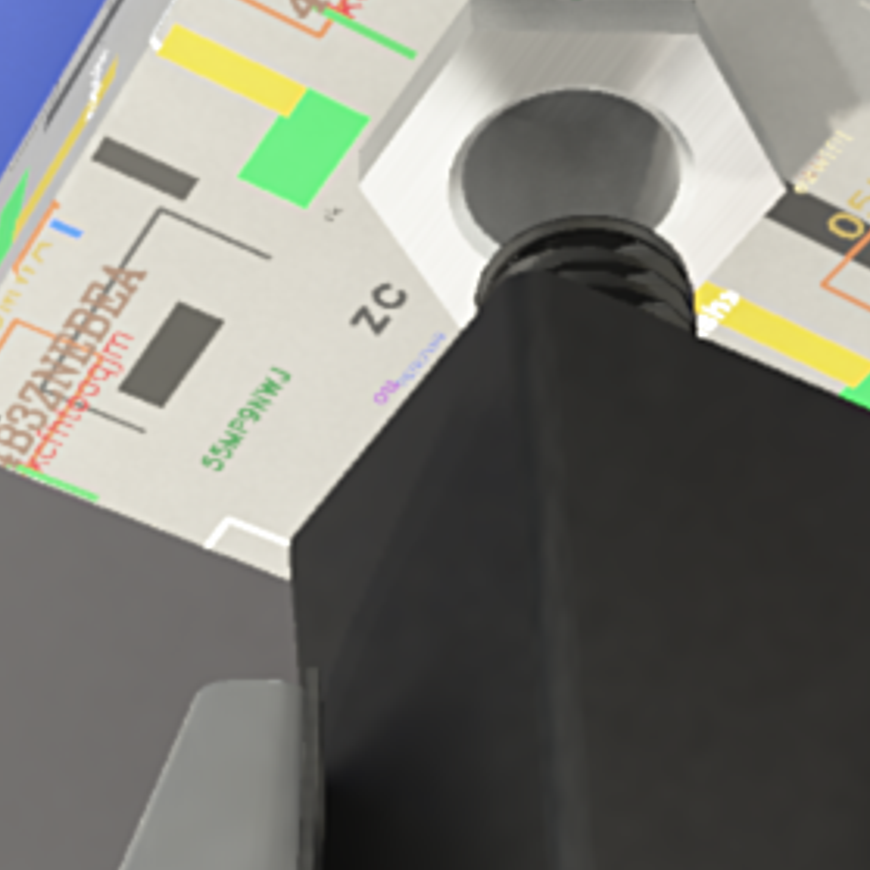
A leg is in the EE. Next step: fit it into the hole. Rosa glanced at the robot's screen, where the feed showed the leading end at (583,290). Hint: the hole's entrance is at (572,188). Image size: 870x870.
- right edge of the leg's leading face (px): (684,281)

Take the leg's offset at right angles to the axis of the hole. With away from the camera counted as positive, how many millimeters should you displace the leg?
1.7 mm

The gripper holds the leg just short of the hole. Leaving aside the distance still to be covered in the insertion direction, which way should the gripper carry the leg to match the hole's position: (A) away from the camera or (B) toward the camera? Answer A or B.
A

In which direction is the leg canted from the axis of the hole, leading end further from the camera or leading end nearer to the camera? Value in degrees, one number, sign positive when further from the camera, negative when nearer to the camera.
-3

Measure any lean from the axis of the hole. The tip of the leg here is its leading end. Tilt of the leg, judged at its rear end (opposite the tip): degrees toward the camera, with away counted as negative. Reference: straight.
-3°
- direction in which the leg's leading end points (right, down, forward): [0.00, -0.73, 0.68]

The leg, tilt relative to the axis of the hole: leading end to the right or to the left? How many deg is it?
right, 1 degree
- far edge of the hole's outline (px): (579,272)
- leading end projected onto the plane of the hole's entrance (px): (573,170)
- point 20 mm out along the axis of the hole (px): (587,362)
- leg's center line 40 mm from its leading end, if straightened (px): (622,727)
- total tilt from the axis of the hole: 3 degrees
